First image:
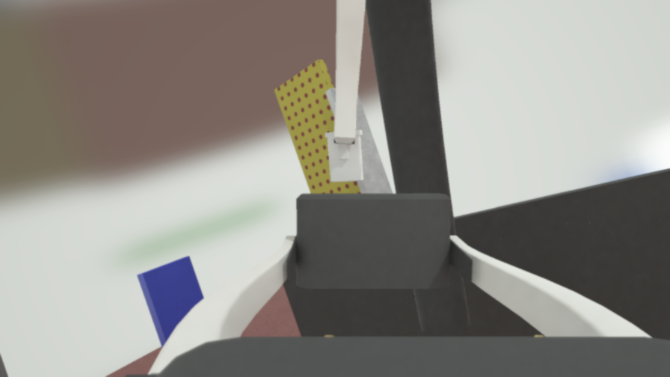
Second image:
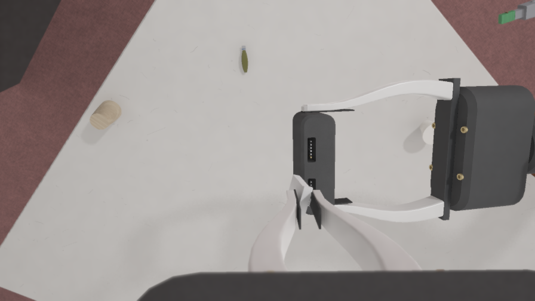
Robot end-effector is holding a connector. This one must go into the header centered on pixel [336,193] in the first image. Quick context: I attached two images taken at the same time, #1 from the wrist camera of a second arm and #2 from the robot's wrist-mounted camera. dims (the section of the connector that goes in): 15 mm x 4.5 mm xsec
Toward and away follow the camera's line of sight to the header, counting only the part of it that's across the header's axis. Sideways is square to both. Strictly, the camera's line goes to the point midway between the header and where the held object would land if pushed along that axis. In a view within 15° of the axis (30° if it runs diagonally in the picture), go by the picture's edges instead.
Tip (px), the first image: (347, 180)
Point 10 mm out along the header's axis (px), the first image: (336, 171)
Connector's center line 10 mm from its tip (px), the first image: (345, 159)
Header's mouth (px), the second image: (311, 190)
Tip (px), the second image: (293, 186)
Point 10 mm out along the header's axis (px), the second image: (315, 195)
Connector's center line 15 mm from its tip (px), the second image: (300, 195)
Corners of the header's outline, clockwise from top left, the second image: (307, 178), (315, 178), (315, 202), (307, 202)
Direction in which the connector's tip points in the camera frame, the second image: [-0.19, -0.25, 0.95]
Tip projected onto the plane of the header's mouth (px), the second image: (291, 183)
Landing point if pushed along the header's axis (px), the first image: (347, 192)
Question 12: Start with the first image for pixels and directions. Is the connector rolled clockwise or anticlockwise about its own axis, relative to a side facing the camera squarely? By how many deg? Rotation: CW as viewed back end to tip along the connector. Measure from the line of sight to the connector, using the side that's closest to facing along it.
Clockwise, 14°
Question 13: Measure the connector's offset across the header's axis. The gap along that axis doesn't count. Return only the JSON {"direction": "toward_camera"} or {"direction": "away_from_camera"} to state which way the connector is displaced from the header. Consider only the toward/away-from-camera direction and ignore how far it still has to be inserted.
{"direction": "away_from_camera"}
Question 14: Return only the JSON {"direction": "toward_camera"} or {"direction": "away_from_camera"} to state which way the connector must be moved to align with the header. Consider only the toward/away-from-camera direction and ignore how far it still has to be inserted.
{"direction": "toward_camera"}
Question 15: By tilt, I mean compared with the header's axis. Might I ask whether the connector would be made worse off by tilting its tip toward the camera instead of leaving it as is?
No
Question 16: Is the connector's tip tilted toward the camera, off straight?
No.
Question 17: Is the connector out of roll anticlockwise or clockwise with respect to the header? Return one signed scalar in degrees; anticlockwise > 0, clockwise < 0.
-15
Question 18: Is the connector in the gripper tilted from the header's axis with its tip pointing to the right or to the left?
Right
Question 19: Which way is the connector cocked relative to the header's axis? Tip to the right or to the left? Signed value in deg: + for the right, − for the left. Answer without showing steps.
4
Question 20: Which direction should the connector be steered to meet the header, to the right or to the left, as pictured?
It should be steered to the left.
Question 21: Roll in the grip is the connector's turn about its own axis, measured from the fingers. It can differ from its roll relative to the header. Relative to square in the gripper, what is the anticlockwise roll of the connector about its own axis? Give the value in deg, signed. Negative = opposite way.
-16
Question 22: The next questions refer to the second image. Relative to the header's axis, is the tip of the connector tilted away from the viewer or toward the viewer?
Toward
